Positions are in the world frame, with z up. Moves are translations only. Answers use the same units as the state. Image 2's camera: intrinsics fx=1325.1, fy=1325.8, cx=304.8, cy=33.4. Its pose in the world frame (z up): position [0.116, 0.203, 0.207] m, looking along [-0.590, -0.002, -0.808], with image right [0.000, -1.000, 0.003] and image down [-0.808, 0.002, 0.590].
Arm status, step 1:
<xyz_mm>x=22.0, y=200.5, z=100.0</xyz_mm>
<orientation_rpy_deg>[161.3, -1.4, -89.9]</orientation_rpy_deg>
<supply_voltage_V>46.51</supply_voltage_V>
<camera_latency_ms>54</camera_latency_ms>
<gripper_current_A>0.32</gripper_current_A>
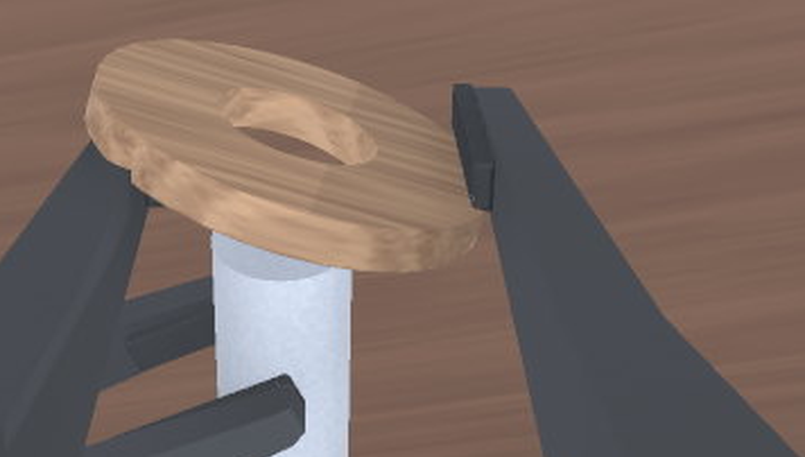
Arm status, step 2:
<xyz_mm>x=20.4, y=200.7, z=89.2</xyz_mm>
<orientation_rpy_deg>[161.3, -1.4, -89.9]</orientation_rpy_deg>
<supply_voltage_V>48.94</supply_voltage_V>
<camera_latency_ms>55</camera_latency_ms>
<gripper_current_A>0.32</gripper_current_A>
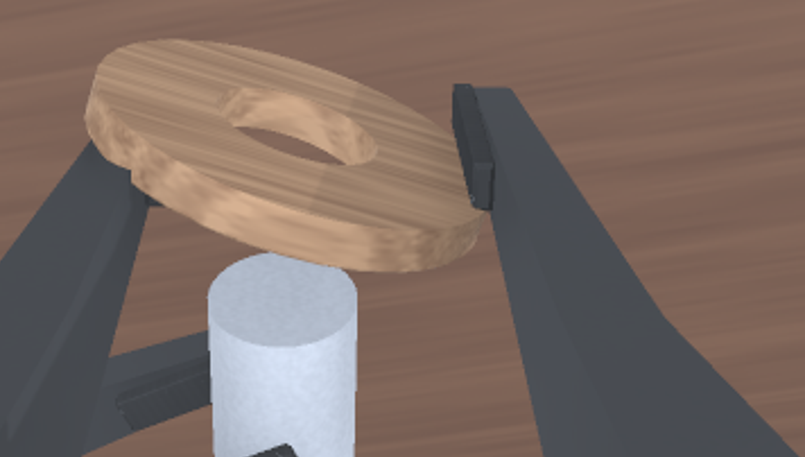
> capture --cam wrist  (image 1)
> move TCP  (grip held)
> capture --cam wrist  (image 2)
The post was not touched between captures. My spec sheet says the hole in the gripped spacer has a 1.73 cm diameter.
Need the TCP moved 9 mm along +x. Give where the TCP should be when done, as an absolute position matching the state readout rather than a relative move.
x=29.4, y=200.7, z=89.2
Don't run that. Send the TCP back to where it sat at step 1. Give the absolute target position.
x=22.0, y=200.5, z=100.0
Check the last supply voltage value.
48.94 V
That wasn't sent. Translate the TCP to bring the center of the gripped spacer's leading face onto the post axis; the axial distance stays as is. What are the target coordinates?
x=20.4, y=201.0, z=89.5
